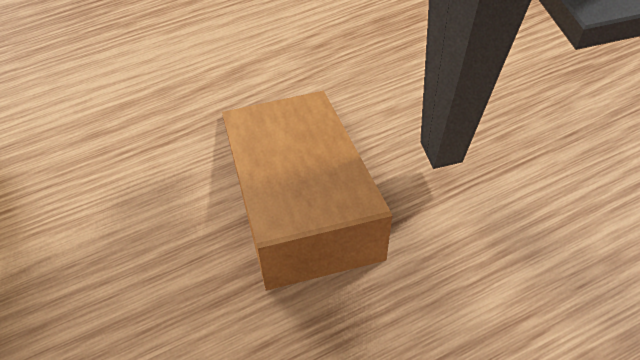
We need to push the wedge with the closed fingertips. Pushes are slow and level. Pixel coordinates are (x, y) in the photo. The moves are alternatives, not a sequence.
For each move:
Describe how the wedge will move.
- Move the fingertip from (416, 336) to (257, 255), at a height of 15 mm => It slides, and turns clockwise by about 20° (seen from above).
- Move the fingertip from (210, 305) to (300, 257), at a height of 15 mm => It slides, and turns counterclockwise by about 20° (seen from above).
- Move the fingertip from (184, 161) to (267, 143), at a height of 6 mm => It slides, and turns clockwise by about 25° (seen from above).
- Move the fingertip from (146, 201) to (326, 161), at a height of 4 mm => It slides, and turns clockwise by about 40° (seen from above).
